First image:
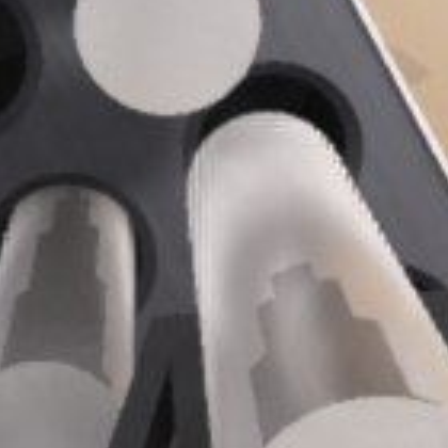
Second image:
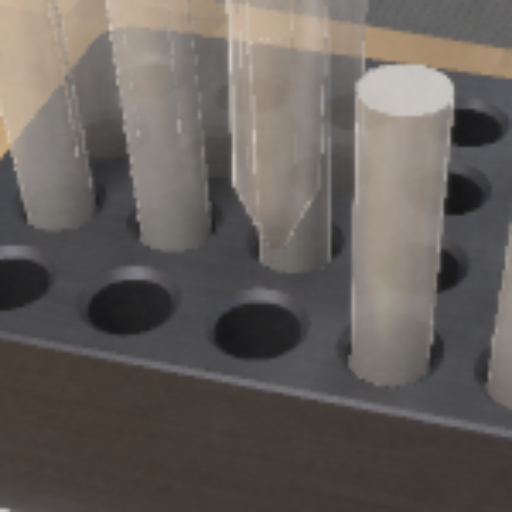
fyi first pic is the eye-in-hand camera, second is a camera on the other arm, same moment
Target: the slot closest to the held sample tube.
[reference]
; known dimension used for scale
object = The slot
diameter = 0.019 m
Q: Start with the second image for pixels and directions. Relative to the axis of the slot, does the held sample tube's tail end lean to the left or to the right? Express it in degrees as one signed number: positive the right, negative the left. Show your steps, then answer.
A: Leading end at (276,242)
50 mm back along its center line: (278,10)
If it were straight, that would be at (266,5)
The difference has a component of 11.4 px to the right
At about 5.92 px/mm, that's 11.4 / 5.92 = 1.9 mm
Its tail end leans asin(1.9 / 50) = 2° that way, so its leading end points to the left
Answer: 2
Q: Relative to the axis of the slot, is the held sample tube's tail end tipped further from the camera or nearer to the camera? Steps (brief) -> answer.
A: Leading end at (276,242)
50 mm back along its center line: (278,10)
If it were straight, that would be at (266,5)
The difference has a component of 4.8 px nearer to the camera
At about 2.92 px/mm, that's 4.8 / 2.92 = 1.6 mm
Its tail end leans asin(1.6 / 50) = 2° that way, so its leading end points further from the camera
Answer: Nearer
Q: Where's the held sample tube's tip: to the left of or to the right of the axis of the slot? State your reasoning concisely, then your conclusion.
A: Leading end at (276,242), slot at (257,323)
Gap along the axis ≈ 22.1 mm
Pushed straight in, it lands at (279,323)
Its miss has a component of 22.5 px to the right
Scale that way ≈ 4.61 px/mm
Offset = 22.5 / 4.61 = 4.9 mm
Answer: Right
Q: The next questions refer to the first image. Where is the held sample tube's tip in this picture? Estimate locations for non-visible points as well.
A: (257,164)
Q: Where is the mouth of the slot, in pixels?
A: (272,150)
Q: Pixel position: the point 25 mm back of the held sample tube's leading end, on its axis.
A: (272,211)
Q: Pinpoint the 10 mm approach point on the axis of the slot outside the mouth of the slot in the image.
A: (279,169)
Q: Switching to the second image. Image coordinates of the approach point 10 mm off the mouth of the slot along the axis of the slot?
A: (254,288)
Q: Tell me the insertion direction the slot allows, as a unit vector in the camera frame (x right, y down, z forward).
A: [0.00, 0.66, 0.75]
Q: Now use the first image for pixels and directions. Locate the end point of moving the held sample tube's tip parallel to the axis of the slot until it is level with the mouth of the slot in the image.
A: (246,123)
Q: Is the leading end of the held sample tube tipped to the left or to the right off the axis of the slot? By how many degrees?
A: 0°
